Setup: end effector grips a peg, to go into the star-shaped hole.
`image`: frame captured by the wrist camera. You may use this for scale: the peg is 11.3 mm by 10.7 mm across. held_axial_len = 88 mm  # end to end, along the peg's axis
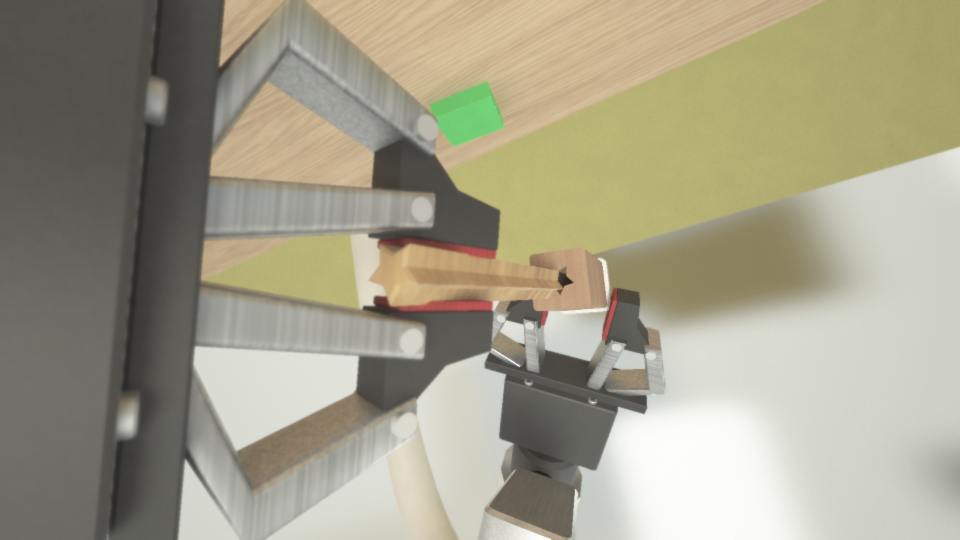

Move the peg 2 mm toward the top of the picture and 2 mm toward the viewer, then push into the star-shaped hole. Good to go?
No. Tilt the peg's back end 3° toward the top of the picture, pivoting on its tip. Roll it 9° anticlockwise, as seen from its back end. Then make that move, and slide it straight in.
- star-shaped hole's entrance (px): (558, 279)
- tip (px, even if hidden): (549, 283)
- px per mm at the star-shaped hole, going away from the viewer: 2.5
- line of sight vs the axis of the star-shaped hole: 15°
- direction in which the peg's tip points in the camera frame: [0.48, 0.05, 0.88]
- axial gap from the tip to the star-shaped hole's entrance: 4 mm
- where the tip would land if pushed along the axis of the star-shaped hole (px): (552, 283)
